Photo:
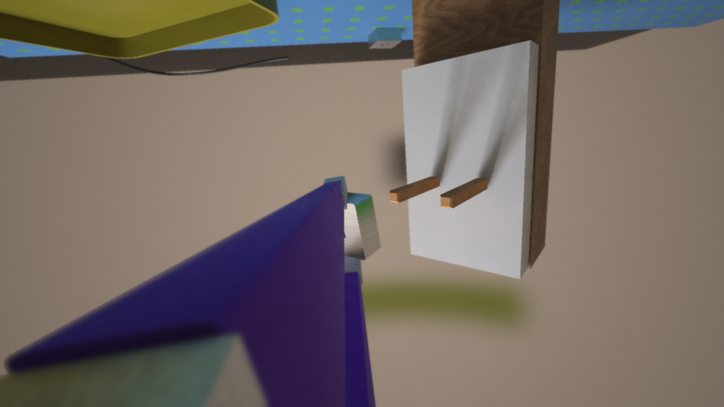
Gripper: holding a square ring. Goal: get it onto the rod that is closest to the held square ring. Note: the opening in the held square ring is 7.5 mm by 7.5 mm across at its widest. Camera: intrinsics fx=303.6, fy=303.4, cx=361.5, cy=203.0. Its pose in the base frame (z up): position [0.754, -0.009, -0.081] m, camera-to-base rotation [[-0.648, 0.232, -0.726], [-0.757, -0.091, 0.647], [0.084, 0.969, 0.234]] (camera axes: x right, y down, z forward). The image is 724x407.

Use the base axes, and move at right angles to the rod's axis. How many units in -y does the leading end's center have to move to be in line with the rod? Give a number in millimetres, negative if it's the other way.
0

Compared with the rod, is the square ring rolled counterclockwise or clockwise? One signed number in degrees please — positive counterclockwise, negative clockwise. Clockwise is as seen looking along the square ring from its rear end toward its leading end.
0.0

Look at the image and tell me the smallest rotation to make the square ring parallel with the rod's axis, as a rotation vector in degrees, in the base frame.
[0, 8, 0]

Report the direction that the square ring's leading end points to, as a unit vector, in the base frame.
[-0.99, 0.00, -0.14]

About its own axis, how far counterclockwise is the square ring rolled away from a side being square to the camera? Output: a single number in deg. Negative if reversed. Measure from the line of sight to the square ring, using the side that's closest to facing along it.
-29.7

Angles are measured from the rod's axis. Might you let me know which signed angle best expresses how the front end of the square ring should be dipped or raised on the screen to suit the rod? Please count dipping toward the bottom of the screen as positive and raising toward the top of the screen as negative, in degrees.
+7.5°

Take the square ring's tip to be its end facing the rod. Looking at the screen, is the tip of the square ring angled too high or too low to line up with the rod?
Too high

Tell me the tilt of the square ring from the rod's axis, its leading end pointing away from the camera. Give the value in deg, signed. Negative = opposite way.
-3.0

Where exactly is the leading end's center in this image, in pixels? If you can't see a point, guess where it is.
(354, 218)

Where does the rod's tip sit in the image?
(393, 197)

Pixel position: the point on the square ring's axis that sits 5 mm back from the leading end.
(347, 223)

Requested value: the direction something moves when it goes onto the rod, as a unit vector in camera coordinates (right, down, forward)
[0.65, -0.23, 0.73]

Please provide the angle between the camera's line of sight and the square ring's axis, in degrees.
49.3°

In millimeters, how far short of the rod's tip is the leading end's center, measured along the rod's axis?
31 mm
